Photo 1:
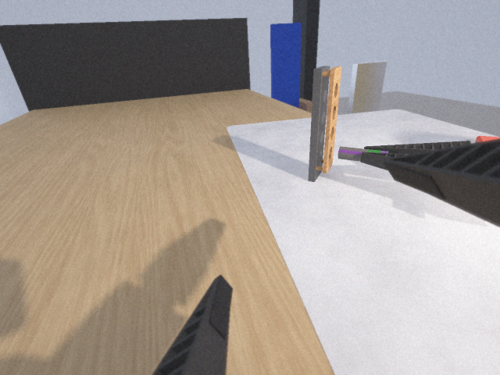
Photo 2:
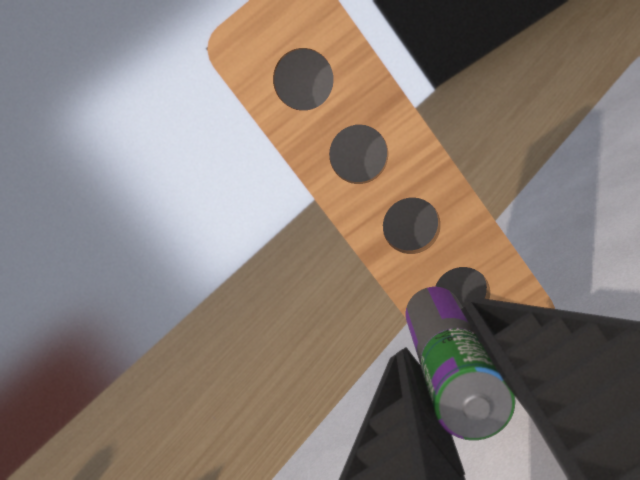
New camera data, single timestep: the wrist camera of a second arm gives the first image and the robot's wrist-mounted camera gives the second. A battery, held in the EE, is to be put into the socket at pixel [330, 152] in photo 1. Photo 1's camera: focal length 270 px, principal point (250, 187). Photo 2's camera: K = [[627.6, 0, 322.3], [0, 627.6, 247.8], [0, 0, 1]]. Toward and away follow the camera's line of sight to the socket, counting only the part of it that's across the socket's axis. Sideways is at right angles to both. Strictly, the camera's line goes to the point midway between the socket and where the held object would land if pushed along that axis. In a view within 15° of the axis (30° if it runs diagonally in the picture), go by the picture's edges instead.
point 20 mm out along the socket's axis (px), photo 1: (347, 154)

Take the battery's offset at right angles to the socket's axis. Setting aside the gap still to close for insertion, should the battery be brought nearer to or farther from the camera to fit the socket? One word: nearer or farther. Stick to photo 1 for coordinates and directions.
farther

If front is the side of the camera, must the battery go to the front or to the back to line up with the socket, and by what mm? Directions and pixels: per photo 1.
To the back, 9.5 mm.

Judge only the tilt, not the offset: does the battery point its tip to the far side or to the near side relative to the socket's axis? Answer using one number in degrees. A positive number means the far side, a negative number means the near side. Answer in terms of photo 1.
0
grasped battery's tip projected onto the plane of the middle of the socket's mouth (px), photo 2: (427, 299)
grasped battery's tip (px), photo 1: (339, 152)
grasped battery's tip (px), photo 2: (433, 312)
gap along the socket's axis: 11.3 mm
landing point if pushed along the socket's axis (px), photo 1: (329, 151)
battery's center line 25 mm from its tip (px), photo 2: (450, 351)
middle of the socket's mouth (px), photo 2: (461, 294)
